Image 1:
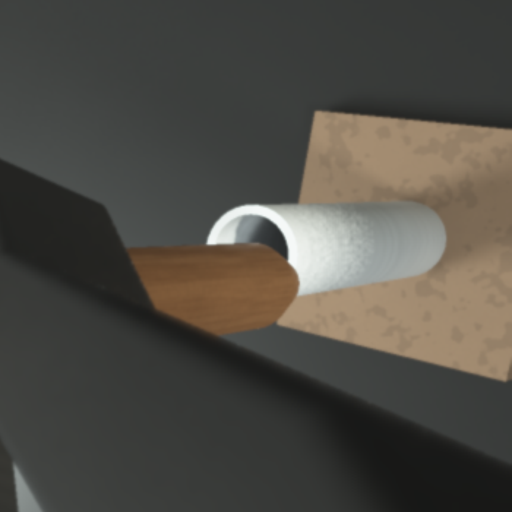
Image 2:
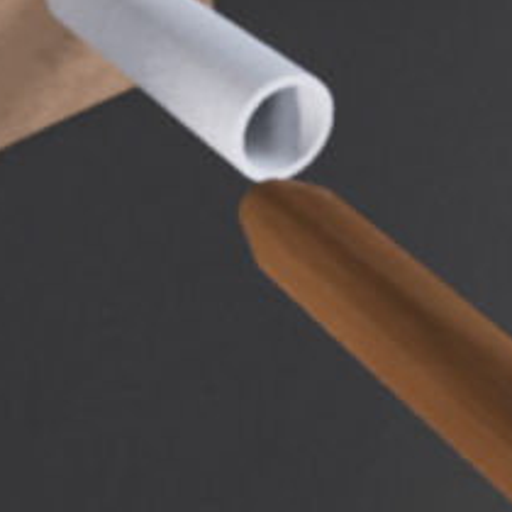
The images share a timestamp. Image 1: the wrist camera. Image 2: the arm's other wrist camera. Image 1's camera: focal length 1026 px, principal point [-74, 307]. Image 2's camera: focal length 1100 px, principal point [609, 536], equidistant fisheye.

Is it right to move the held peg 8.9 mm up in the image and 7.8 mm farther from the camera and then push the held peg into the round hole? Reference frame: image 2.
Yes. It's already straight, so go ahead.
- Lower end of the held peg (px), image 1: [274, 283]
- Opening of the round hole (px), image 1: [250, 254]
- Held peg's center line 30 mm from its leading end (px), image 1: [163, 295]
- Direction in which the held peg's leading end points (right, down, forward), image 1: [0.70, -0.06, 0.71]
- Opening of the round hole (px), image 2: [283, 128]
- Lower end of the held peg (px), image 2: [265, 203]
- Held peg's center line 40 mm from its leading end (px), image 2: [475, 386]
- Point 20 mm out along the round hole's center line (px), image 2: [368, 192]
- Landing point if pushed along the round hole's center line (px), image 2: [207, 154]
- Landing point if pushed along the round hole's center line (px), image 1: [318, 277]
